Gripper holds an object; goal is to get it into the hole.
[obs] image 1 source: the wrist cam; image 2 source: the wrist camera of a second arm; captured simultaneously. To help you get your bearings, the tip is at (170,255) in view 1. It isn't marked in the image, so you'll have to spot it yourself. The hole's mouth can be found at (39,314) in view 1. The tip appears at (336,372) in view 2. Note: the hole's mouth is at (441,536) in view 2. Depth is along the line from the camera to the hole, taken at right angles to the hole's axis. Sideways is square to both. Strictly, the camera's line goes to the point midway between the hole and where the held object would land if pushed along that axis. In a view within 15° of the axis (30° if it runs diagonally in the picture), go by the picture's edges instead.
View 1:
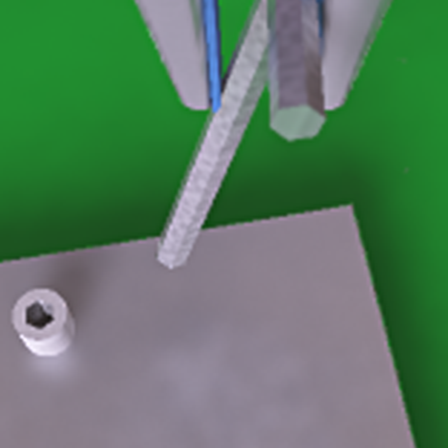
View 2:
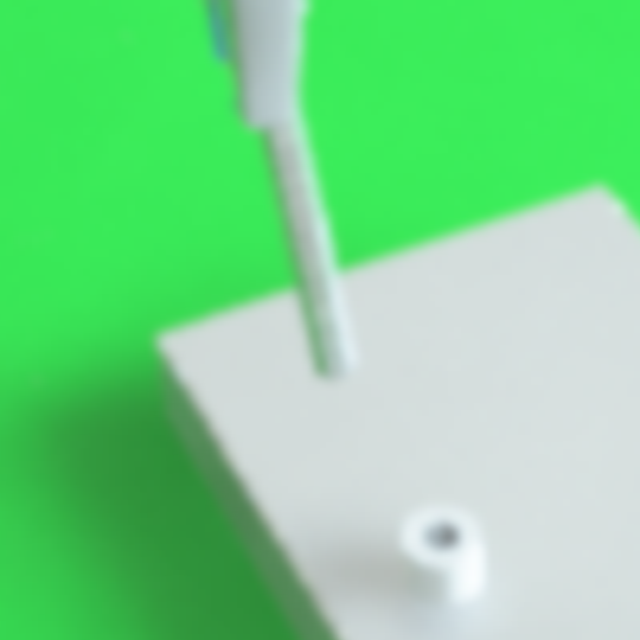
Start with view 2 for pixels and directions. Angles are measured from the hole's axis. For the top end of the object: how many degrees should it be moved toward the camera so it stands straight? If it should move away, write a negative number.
+16°

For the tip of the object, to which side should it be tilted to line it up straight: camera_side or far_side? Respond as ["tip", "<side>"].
["tip", "far_side"]

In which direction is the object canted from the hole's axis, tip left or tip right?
Right

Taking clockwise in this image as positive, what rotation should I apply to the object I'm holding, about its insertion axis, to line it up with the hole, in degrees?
-11°

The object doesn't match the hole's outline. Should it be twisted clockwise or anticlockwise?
anticlockwise

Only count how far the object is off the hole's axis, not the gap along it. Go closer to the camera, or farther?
Closer.

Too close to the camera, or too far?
Too far.
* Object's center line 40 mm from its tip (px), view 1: (248,71)
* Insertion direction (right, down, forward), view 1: [0.00, 0.52, 0.85]
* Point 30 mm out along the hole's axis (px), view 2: (435,336)
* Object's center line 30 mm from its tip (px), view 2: (281,132)
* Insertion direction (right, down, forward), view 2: [0.02, 0.72, 0.70]
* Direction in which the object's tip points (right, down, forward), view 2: [0.18, 0.86, 0.47]
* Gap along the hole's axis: 8 mm
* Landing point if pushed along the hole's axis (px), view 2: (340,421)
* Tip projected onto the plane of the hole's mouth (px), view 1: (175,278)
